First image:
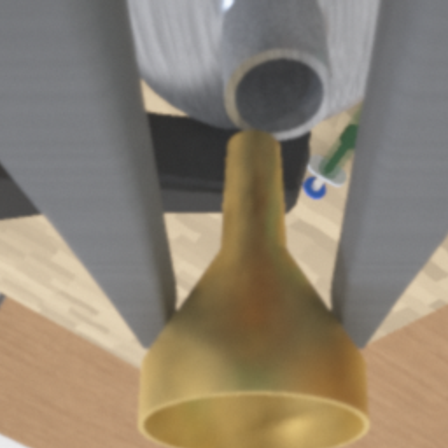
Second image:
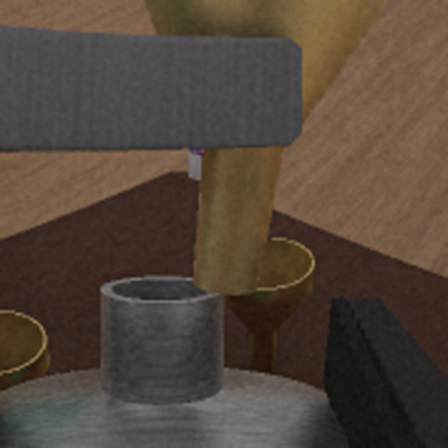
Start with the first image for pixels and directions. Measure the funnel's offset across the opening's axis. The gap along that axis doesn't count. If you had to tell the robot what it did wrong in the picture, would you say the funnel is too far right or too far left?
I'd say it's too far left.

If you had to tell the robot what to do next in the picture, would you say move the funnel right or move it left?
I'd say move it right.

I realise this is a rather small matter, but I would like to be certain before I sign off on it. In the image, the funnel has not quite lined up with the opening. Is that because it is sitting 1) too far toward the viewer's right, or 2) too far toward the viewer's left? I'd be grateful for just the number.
2

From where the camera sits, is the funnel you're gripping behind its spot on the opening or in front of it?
Behind

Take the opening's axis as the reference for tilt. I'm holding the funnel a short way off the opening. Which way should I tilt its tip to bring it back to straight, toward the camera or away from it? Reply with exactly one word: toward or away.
away

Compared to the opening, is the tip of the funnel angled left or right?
Right.
